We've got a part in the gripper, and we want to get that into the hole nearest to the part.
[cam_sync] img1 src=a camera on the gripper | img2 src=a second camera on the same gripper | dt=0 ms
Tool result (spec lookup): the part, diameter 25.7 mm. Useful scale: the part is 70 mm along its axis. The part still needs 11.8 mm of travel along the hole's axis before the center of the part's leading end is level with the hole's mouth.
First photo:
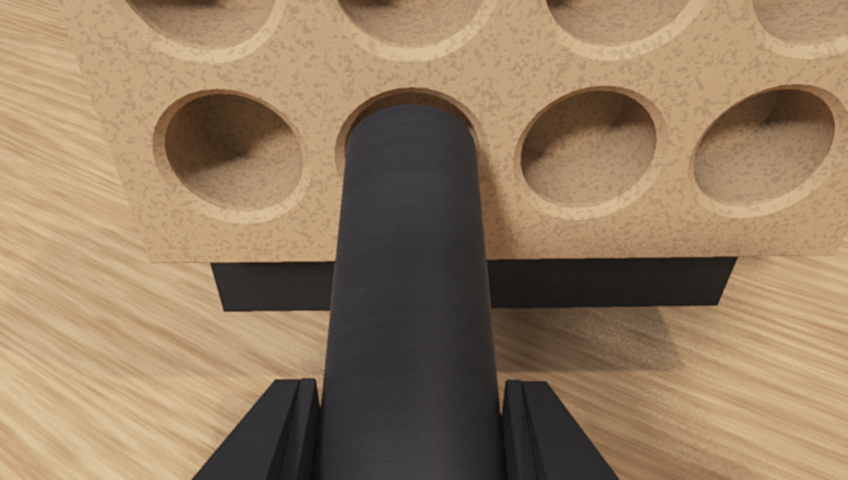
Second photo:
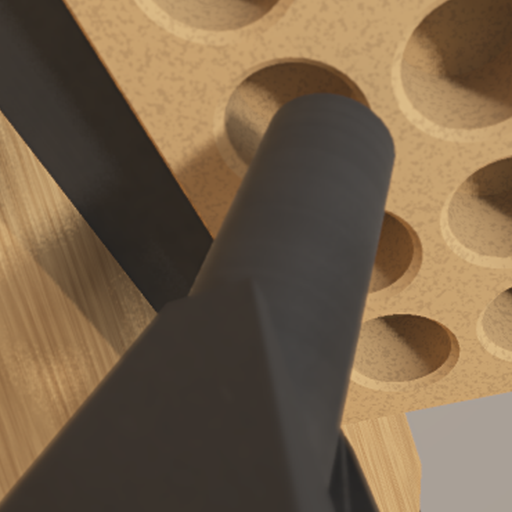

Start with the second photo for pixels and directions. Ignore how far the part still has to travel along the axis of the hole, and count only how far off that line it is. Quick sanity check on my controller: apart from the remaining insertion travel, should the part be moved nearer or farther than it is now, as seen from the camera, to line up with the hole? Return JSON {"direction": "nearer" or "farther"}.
{"direction": "farther"}
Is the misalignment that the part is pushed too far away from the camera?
No
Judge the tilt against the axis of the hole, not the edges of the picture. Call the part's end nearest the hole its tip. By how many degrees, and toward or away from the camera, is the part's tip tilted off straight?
4.2 degrees, toward the camera.
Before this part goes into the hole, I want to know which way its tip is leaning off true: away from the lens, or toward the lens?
Toward the lens
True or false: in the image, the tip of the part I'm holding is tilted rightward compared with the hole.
True
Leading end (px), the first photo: [411, 155]
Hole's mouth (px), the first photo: [412, 159]
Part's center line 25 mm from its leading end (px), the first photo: [411, 256]
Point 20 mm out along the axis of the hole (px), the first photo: [412, 212]
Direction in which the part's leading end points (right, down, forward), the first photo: [0.00, -0.78, 0.62]
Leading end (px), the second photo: [329, 150]
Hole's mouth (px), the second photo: [293, 131]
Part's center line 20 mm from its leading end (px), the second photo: [306, 218]
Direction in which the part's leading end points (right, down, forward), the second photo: [0.26, -0.66, 0.71]
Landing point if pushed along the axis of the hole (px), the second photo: [328, 119]
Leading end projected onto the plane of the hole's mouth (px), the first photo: [410, 127]
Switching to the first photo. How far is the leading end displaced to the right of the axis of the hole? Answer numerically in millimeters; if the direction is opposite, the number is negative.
-0.1
